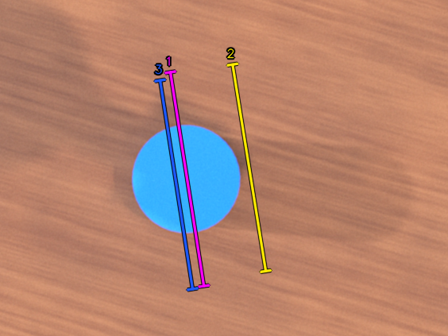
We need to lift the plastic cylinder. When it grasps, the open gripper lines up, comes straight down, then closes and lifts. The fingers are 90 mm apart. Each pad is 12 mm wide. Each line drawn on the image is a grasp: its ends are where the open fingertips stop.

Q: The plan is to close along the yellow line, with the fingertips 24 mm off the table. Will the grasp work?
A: No
